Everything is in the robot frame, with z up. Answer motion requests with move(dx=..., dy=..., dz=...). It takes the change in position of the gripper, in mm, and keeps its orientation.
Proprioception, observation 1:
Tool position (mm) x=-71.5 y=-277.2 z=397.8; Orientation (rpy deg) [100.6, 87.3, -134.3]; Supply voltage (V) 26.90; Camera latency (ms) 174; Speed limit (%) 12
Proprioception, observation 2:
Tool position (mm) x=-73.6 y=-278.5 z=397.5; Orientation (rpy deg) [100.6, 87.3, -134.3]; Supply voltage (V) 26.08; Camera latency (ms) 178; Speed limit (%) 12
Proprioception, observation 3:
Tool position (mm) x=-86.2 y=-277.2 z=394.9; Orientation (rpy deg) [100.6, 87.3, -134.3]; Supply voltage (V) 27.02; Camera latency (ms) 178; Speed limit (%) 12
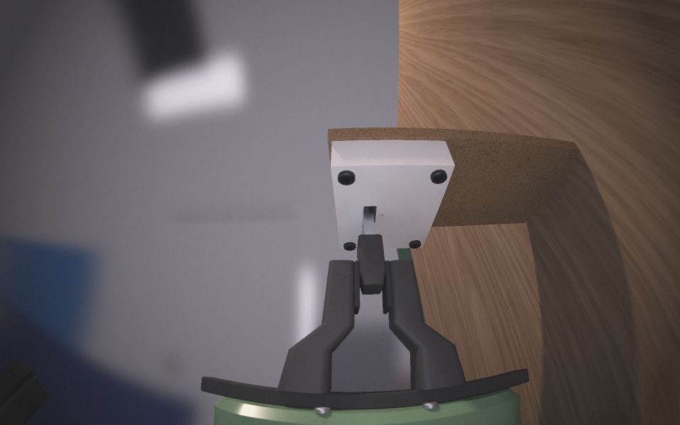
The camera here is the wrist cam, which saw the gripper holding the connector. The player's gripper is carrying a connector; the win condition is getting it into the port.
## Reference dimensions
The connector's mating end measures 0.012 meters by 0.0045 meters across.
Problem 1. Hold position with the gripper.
move(dx=0.0, dy=0.0, dz=0.0)
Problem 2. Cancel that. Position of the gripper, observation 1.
x=-71.5 y=-277.2 z=397.8
